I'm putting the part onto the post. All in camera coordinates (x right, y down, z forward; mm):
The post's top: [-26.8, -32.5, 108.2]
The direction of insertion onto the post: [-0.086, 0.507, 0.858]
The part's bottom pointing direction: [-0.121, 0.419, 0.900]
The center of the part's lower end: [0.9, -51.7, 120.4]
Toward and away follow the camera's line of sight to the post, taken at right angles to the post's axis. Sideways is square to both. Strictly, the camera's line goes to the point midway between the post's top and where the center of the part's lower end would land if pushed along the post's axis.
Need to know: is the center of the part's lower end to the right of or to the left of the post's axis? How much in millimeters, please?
right, 29.1 mm
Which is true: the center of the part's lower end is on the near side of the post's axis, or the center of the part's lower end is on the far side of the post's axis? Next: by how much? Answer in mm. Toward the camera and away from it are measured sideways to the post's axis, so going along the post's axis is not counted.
far side, 20.9 mm
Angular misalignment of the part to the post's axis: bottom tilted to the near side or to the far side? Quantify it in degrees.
far side, 6°
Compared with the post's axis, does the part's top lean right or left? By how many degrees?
right, 2°
